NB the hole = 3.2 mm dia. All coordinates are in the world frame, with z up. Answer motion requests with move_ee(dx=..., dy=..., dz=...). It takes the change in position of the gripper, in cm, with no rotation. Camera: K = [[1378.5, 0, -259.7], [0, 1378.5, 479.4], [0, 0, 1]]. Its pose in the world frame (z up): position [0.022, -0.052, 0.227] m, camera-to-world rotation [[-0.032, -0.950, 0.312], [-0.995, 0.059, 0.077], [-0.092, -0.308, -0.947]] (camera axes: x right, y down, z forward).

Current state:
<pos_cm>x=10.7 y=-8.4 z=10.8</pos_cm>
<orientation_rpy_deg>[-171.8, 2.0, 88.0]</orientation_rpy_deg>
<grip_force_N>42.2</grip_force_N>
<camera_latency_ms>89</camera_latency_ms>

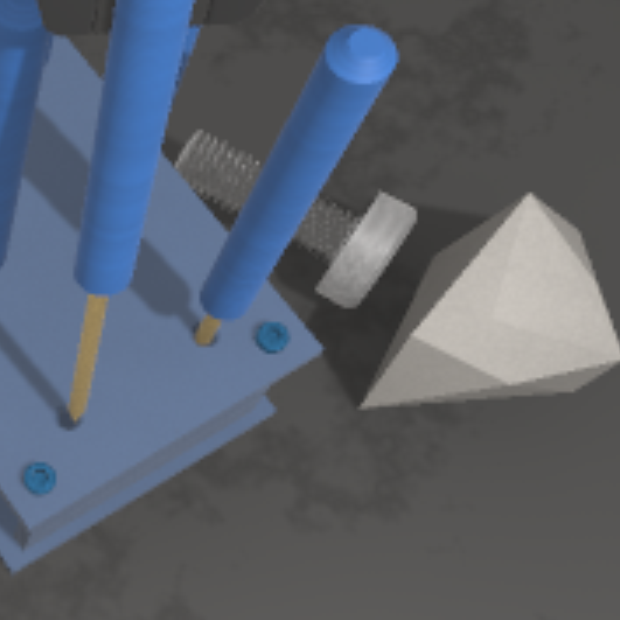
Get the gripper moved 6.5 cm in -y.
move_ee(dx=0.0, dy=-6.5, dz=0.0)
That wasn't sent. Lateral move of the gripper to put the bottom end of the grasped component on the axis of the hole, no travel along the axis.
move_ee(dx=0.1, dy=0.1, dz=0.0)
